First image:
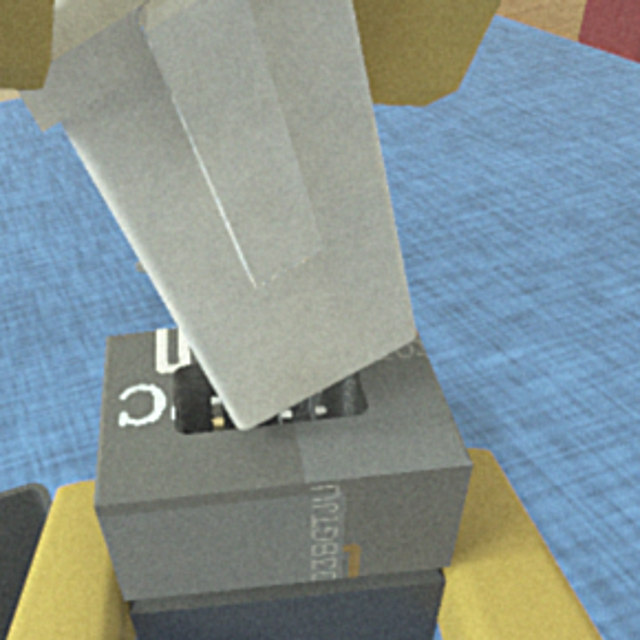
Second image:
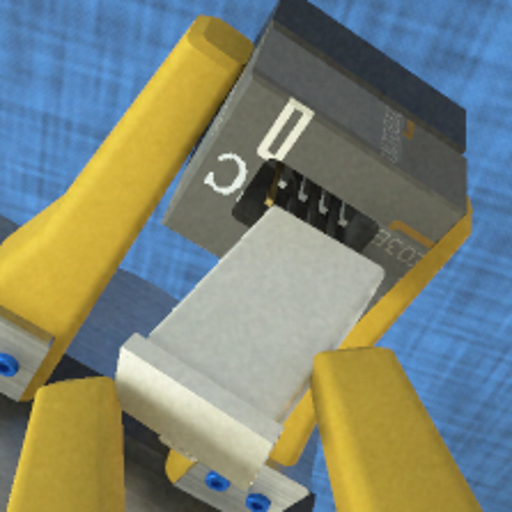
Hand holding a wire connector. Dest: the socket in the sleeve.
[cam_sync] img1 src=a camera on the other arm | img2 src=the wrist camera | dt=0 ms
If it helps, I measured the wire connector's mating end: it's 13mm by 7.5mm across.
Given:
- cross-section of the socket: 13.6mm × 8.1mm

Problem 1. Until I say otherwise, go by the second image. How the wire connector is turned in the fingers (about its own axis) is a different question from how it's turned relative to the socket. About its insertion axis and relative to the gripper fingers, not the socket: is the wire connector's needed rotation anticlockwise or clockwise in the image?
anticlockwise
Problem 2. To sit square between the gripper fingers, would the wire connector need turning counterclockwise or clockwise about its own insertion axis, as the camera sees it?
Counterclockwise
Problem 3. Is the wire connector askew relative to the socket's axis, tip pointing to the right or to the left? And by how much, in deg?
19° right
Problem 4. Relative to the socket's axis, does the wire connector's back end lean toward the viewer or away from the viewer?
away
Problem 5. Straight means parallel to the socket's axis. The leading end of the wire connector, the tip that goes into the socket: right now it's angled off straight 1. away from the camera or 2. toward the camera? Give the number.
2
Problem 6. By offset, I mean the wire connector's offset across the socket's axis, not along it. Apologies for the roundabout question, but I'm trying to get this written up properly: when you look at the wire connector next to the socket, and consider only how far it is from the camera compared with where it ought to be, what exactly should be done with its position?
Move it closer to the camera
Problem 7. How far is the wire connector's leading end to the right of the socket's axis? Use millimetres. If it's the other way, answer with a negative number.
2.2
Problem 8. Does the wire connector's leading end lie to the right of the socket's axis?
yes
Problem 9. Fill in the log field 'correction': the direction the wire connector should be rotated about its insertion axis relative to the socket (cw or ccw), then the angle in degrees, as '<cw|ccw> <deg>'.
cw 14
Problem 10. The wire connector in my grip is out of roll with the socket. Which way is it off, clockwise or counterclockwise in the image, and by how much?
Counterclockwise, by 14°.
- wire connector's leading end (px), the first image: (307, 352)
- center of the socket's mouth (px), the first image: (266, 388)
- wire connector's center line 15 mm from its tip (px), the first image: (233, 160)
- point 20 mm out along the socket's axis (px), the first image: (248, 82)
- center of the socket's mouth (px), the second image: (304, 220)
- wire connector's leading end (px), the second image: (317, 262)
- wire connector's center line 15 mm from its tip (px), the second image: (244, 351)
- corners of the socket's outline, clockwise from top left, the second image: (269, 153), (384, 226), (335, 280), (227, 214)
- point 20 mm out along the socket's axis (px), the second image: (274, 349)
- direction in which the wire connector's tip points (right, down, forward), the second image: [0.54, -0.66, 0.53]
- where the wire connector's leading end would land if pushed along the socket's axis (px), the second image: (321, 242)
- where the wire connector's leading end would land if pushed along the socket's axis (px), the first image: (308, 393)
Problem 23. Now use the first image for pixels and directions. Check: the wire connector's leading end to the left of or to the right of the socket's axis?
right
